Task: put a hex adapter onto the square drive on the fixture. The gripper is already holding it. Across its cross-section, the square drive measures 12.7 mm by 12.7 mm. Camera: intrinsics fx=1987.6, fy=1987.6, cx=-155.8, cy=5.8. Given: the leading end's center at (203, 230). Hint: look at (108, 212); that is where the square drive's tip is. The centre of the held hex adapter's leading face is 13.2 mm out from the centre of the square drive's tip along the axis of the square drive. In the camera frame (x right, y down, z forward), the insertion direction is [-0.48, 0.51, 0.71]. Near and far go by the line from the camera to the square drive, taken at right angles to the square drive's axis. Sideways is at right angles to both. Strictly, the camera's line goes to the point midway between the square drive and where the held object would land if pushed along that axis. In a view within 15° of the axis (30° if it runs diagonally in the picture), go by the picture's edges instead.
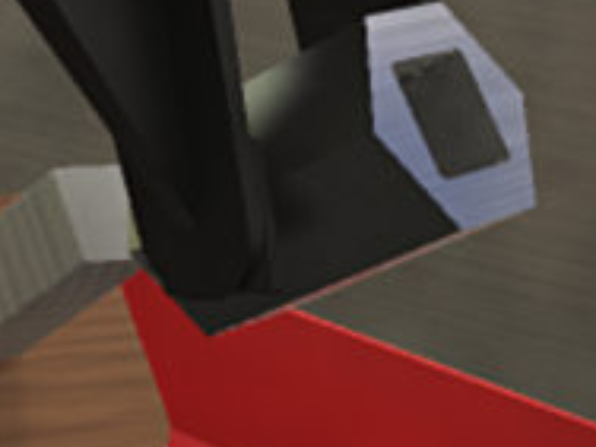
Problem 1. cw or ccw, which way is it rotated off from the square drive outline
ccw

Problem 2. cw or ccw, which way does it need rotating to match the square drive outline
cw

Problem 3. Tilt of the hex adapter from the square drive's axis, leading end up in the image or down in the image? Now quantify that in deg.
7° up

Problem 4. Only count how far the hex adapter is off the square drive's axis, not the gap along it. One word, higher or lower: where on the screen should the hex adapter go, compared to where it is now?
higher

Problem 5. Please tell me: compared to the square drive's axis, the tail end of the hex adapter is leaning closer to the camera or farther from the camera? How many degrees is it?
0°

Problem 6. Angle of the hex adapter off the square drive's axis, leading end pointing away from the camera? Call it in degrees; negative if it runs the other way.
0

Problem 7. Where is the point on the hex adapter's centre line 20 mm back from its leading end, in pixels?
(328, 171)

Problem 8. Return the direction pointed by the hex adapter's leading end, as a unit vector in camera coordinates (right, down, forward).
[-0.55, 0.41, 0.73]

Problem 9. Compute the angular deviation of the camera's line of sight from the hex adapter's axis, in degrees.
49

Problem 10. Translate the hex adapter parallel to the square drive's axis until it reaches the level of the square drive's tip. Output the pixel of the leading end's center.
(137, 277)

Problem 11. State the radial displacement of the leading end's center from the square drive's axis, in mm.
8.9

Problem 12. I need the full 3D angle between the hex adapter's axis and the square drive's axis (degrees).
7
